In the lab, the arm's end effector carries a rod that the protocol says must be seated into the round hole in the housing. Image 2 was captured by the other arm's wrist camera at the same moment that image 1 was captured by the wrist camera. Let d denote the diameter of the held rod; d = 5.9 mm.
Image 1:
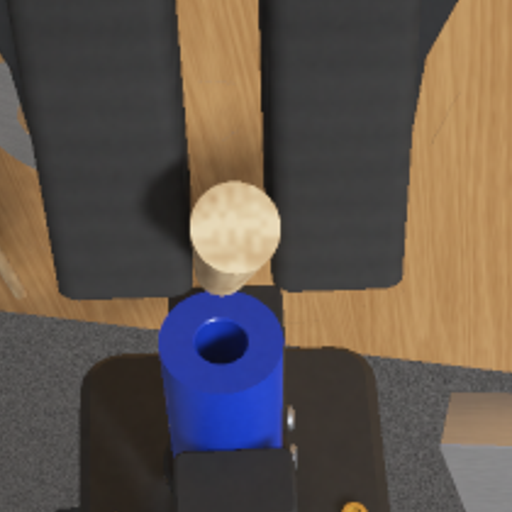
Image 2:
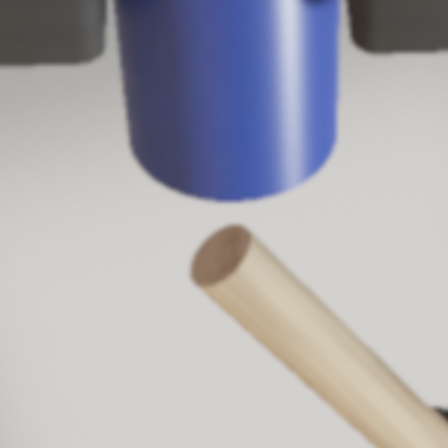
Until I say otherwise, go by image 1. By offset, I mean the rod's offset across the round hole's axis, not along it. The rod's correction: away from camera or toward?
Toward the camera.
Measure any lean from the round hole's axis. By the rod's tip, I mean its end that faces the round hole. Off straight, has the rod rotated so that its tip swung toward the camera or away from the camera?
Away from the camera
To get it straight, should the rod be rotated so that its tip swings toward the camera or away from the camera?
Toward the camera
